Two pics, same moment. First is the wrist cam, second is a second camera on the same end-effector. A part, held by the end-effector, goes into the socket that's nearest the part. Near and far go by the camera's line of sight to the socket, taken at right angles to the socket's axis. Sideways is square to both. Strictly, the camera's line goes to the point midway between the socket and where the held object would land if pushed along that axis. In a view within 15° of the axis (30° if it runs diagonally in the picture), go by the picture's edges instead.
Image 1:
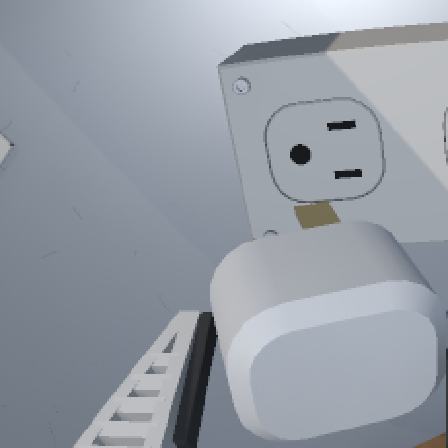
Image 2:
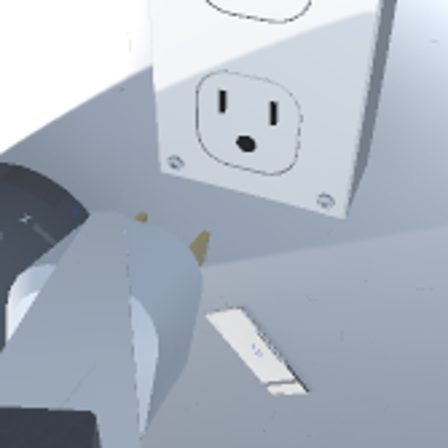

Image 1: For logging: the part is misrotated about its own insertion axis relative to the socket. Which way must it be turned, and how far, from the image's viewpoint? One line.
counterclockwise 4 degrees
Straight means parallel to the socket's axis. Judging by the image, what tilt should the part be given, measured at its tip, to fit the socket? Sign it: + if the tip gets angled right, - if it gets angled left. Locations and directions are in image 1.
20°
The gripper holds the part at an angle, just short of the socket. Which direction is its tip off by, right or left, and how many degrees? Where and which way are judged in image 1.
Left, 20 degrees
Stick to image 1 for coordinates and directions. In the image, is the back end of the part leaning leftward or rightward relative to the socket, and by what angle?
Rightward, 20°
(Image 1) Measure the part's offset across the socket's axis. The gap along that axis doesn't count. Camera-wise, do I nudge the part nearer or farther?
nearer
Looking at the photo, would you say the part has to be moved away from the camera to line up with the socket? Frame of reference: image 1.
No
